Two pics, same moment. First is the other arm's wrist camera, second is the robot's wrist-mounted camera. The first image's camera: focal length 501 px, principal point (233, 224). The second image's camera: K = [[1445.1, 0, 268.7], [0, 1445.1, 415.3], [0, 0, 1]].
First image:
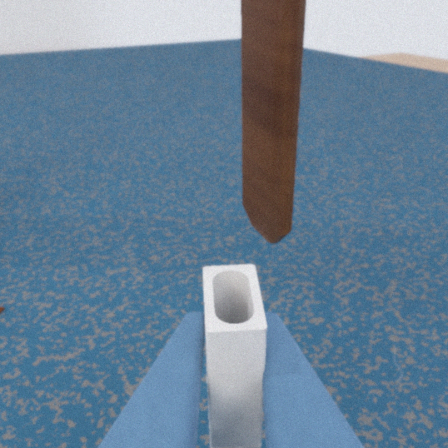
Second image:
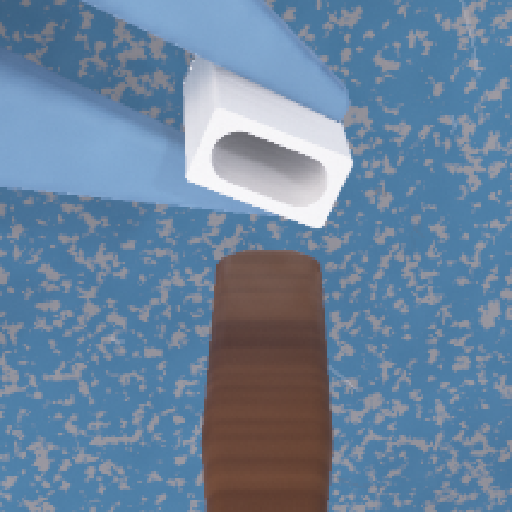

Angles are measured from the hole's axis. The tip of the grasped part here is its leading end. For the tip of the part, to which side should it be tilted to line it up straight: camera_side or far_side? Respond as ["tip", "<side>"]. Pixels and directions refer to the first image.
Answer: ["tip", "camera_side"]
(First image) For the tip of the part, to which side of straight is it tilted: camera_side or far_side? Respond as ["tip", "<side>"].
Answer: ["tip", "far_side"]
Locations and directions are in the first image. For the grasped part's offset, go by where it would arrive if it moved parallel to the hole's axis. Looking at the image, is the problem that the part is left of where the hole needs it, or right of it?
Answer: It's right of it.
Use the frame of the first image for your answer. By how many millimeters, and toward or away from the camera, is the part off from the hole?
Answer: 2.6 mm away from the camera.
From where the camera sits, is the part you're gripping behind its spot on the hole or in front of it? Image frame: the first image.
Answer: Behind
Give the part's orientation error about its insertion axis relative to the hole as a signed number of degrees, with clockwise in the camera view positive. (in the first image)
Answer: -23°
